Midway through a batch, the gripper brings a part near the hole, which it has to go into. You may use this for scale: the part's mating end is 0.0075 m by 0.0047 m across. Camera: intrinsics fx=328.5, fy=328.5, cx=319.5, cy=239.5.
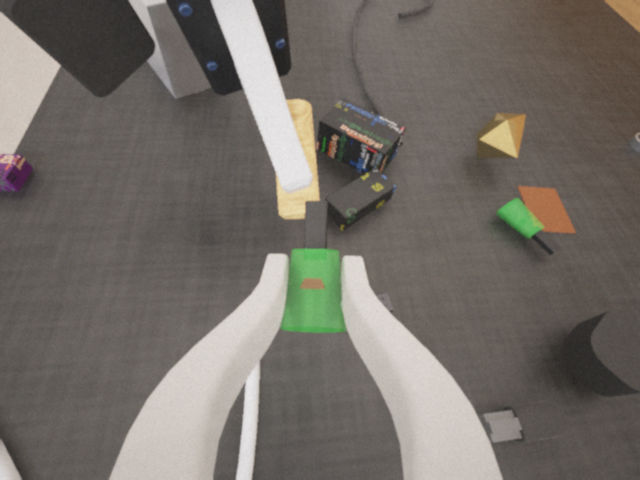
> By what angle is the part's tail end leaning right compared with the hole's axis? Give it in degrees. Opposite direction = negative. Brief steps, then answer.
Tip at (316, 202)
30 mm back along its center line: (314, 292)
If it were straight, that would be at (324, 291)
The difference has a component of 10.4 px left
At about 3.07 px/mm, that's 10.4 / 3.07 = 3.4 mm
Its tail end leans asin(3.4 / 30) = 7° that way, so its tip points right
Answer: -7

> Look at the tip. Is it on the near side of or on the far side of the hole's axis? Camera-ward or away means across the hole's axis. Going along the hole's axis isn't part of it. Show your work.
Tip at (316, 202), hole at (300, 216)
Gap along the axis ≈ 0.9 mm
Pushed straight in, it lands at (316, 199)
Its miss has a component of 15.2 px to the near side
Scale that way ≈ 0.58 px/mm
Offset = 15.2 / 0.58 = 26.2 mm
Answer: Near side

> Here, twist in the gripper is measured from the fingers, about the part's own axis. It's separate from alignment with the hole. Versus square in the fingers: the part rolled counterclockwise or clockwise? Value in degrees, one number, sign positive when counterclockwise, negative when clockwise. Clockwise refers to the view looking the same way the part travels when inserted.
+4

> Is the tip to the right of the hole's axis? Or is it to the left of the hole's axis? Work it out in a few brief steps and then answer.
Tip at (316, 202), hole at (300, 216)
Gap along the axis ≈ 0.9 mm
Pushed straight in, it lands at (316, 199)
Its miss has a component of 16.6 px right
Scale that way ≈ 2.65 px/mm
Offset = 16.6 / 2.65 = 6.3 mm
Answer: Right
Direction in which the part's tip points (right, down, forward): [0.03, -0.99, 0.13]
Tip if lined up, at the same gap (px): (301, 218)
